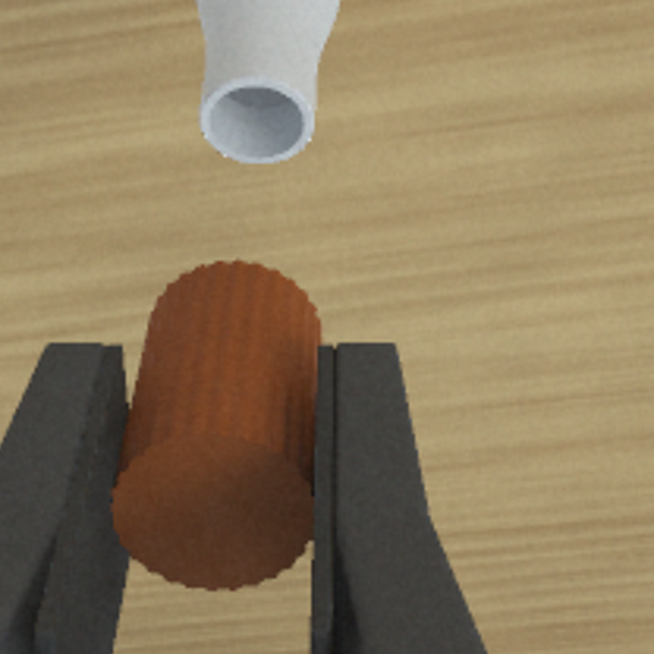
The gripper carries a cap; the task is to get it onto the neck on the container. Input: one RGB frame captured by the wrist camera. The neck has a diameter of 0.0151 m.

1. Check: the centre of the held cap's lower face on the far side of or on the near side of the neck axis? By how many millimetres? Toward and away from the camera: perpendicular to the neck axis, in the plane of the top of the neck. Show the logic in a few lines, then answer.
Leading end at (235, 333), neck at (256, 123)
Gap along the axis ≈ 32.7 mm
Pushed straight on, it lands at (252, 144)
Its miss has a component of 21.3 px to the far side
Scale that way ≈ 5.73 px/mm
Offset = 21.3 / 5.73 = 3.7 mm
Answer: 3.7 mm to the far side
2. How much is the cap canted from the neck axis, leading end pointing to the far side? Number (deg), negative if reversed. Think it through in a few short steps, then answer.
Leading end at (235, 333)
20 mm back along its center line: (222, 447)
If it were straight, that would be at (222, 481)
The difference has a component of 28.5 px to the near side
At about 5.73 px/mm, that's 28.5 / 5.73 = 5.0 mm
Its rear end leans asin(5.0 / 20) = 14° that way, so its leading end points to the far side
Answer: 14
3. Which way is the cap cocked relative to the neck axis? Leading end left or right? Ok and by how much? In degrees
1° right
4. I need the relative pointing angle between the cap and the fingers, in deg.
0
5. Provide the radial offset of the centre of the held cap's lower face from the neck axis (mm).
3.7
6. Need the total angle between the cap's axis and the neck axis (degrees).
14
